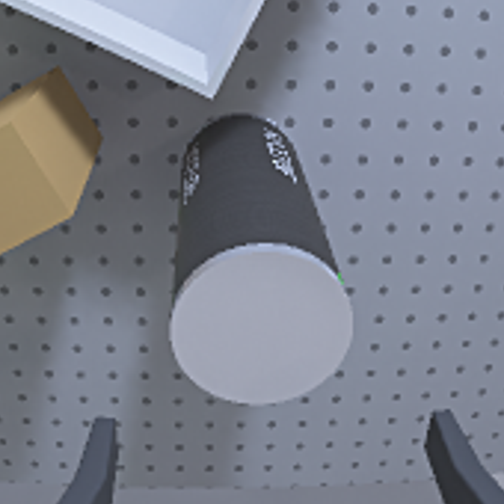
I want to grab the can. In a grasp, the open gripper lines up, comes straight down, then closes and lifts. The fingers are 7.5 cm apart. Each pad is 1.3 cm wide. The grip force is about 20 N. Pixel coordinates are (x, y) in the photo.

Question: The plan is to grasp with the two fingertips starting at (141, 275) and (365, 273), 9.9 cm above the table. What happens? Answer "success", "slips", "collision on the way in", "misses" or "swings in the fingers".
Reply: success
